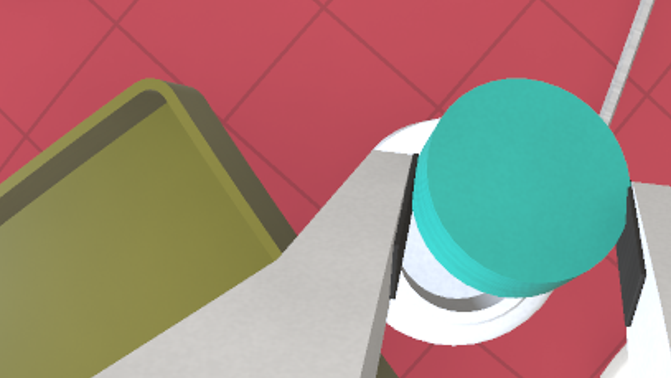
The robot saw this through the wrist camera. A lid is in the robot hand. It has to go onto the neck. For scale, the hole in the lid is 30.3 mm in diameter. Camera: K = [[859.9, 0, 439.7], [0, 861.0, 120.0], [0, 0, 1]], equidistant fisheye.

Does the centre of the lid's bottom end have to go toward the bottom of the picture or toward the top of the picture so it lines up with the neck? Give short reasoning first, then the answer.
Leading end at (509, 199), neck at (465, 244)
Gap along the axis ≈ 8.8 mm
Pushed straight on, it lands at (501, 195)
Its miss has a component of 48.4 px toward the top of the picture
Scale that way ≈ 5.71 px/mm
Offset = 48.4 / 5.71 = 8.5 mm
Final answer: down

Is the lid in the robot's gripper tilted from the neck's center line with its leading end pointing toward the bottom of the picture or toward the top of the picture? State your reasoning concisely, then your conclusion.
Leading end at (509, 199)
10 mm back along its center line: (529, 179)
If it were straight, that would be at (519, 204)
The difference has a component of 24.6 px toward the top of the picture
At about 6.52 px/mm, that's 24.6 / 6.52 = 3.8 mm
Its rear end leans asin(3.8 / 10) = 22° that way, so its leading end points toward the bottom of the picture
Final answer: down

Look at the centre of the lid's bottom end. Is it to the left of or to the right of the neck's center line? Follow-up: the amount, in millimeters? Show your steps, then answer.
Leading end at (509, 199), neck at (465, 244)
Gap along the axis ≈ 8.8 mm
Pushed straight on, it lands at (501, 195)
Its miss has a component of 36.1 px right
Scale that way ≈ 5.7 px/mm
Offset = 36.1 / 5.7 = 6.3 mm
Final answer: right, 6.3 mm

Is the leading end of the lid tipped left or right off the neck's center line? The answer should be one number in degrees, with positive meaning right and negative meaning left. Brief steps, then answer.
Leading end at (509, 199)
10 mm back along its center line: (529, 179)
If it were straight, that would be at (519, 204)
The difference has a component of 11.4 px right
At about 6.44 px/mm, that's 11.4 / 6.44 = 1.8 mm
Its rear end leans asin(1.8 / 10) = 10° that way, so its leading end points left
Final answer: -10
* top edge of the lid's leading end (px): (497, 107)
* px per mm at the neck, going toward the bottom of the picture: 5.7
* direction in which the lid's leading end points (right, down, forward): [-0.24, 0.39, 0.89]
